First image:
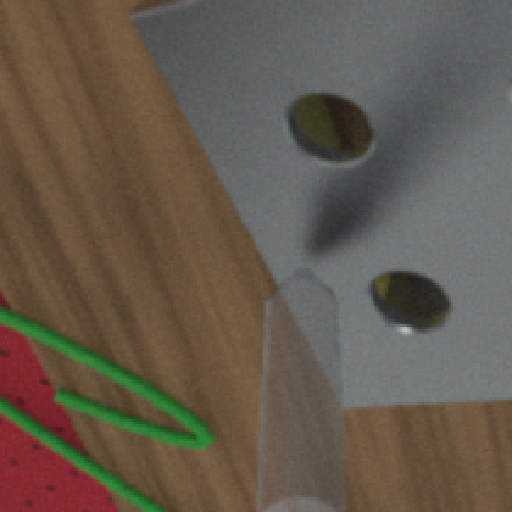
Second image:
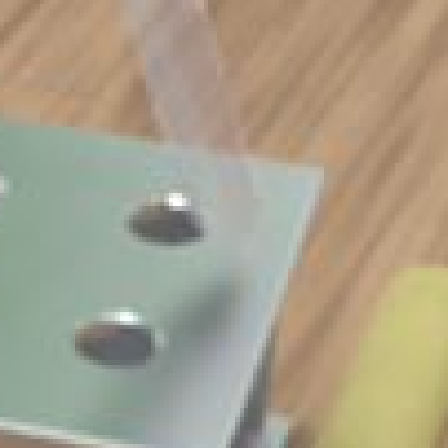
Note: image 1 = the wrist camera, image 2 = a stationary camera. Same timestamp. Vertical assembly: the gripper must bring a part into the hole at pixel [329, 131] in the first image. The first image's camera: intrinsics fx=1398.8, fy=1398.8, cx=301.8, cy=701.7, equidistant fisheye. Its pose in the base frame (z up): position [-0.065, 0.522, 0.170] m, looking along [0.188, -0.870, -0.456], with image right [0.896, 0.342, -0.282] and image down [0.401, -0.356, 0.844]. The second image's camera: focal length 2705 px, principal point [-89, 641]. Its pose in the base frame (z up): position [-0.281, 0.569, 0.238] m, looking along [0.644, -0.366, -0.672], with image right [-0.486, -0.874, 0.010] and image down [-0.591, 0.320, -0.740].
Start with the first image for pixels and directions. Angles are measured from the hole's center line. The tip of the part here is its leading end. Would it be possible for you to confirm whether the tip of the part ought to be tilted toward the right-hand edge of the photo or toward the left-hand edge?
It ought to be tilted toward the right-hand edge.
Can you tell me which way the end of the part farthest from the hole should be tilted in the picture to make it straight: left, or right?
Left
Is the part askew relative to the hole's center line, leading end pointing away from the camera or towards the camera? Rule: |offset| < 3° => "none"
away
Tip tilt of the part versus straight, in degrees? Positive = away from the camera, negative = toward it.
+15°
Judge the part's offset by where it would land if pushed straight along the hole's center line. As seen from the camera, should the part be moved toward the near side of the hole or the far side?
near
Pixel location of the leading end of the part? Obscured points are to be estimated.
[302, 273]
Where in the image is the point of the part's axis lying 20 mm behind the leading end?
[302, 368]
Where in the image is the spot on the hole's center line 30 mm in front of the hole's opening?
[248, 305]
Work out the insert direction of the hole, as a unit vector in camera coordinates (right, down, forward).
[0.28, -0.84, 0.46]
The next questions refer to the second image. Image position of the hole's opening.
[117, 340]
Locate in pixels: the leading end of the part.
[240, 257]
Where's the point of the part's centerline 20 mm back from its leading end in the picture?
[199, 124]
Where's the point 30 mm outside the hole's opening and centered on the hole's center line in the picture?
[133, 127]
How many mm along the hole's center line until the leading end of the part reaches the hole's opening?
2.0 mm
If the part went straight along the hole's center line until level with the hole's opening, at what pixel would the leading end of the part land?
[238, 270]
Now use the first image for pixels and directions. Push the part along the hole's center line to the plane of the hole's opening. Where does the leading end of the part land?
[307, 263]
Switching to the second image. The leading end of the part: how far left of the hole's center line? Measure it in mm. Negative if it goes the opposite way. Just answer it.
-14.1
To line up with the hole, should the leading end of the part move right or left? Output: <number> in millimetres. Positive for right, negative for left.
-14.1
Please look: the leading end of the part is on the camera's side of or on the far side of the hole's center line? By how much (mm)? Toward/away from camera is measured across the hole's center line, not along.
17.2 mm to the far side
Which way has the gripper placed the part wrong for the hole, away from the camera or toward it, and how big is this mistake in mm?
Away from the camera, 17.2 mm.
